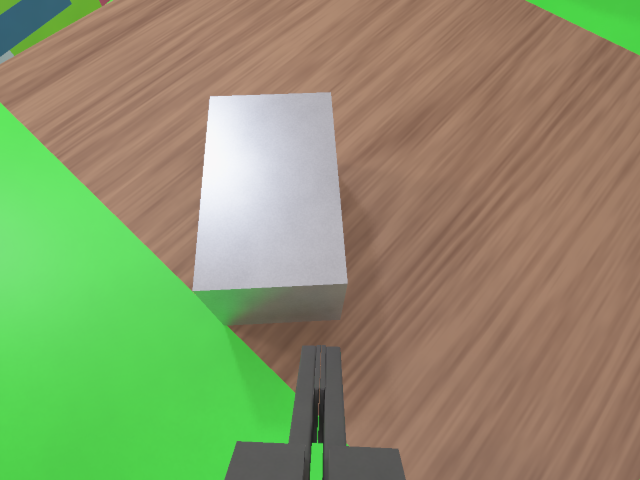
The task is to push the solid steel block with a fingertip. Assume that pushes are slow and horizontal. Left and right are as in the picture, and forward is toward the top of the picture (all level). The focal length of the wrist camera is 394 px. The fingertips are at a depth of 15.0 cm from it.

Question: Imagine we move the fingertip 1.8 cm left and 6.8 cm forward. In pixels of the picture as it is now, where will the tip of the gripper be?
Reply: (280, 212)

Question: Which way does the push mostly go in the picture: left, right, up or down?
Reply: up

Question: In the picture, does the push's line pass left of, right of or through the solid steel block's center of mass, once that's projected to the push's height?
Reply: Through it

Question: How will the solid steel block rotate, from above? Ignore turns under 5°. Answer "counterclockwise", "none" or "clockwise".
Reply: none

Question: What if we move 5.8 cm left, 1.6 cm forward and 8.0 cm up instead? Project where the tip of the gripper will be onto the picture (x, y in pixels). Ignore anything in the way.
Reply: (54, 239)

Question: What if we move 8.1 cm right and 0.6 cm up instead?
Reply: (541, 365)

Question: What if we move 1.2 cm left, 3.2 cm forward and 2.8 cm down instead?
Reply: (295, 307)

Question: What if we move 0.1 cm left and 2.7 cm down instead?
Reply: (317, 376)

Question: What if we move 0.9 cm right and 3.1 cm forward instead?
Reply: (341, 291)
